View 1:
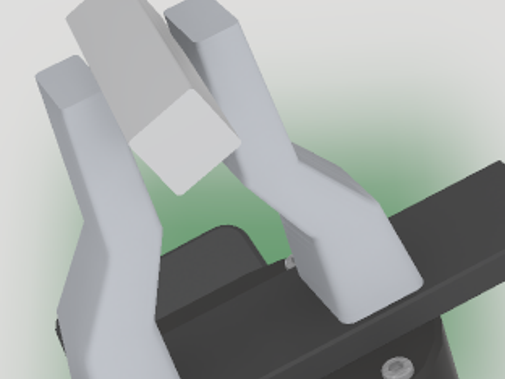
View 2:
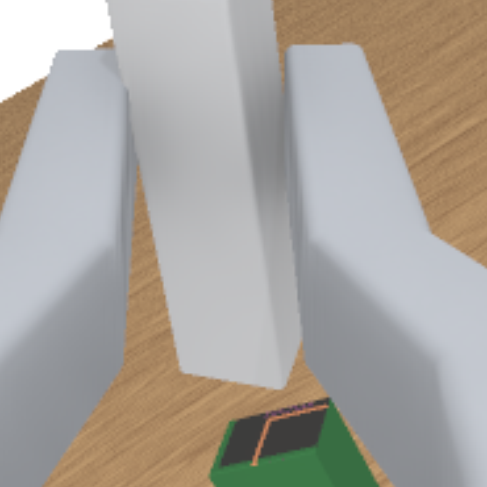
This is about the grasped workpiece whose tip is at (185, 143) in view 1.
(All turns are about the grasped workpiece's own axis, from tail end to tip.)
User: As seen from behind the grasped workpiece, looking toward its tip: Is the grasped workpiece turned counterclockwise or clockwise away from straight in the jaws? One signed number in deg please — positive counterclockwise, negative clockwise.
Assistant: -20
